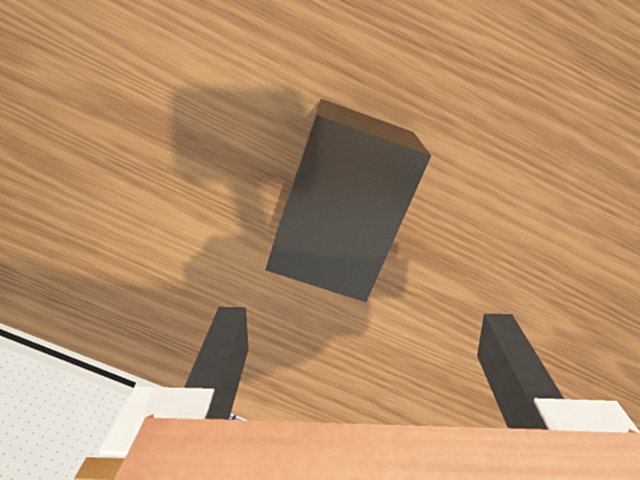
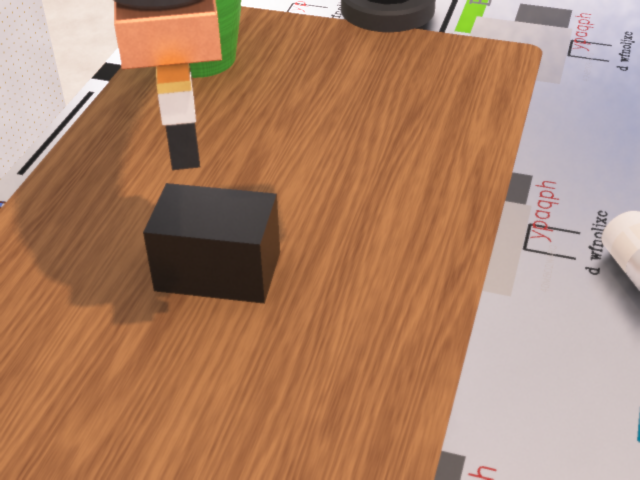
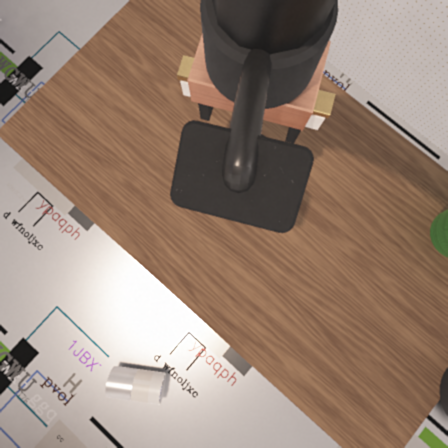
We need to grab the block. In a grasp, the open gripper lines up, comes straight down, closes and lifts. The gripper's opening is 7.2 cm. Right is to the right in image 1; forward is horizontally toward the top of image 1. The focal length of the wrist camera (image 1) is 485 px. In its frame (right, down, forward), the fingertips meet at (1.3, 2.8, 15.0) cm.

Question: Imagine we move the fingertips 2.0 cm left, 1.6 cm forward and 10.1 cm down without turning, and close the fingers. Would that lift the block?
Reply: No

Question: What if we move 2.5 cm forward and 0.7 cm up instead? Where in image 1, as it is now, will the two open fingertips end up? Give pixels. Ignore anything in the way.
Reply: (238, 266) and (498, 272)

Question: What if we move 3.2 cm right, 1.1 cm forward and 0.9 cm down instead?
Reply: (350, 283) and (579, 289)
